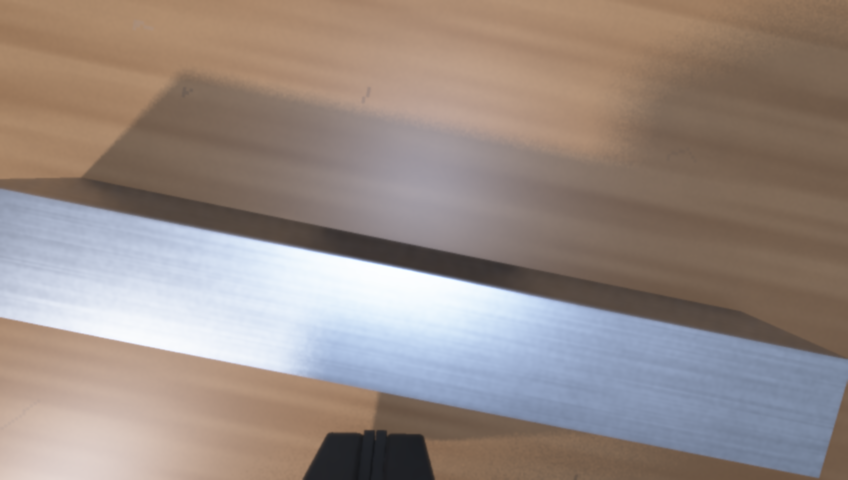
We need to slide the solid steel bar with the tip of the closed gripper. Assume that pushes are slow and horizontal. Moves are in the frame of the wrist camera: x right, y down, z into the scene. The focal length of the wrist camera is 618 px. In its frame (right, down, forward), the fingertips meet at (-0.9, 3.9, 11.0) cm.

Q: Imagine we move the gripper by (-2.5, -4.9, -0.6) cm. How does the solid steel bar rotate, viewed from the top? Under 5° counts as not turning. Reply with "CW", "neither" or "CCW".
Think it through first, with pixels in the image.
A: The push goes from (376, 457) to (224, 178).
In the image, it goes mostly up.
The center of mass is at (403, 308). Projected to the push's height, it's at (404, 302).
The push's line passes left of the center of mass.
Pushing up, left of the center of mass, turns it clockwise.
Answer: CW

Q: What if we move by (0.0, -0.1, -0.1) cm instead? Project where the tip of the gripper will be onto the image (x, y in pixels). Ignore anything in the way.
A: (375, 455)
